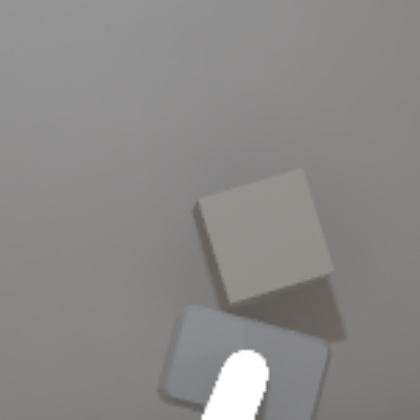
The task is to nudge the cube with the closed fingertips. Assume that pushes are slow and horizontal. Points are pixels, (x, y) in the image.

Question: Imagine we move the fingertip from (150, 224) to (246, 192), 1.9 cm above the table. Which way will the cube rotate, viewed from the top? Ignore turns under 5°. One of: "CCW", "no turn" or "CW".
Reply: CW
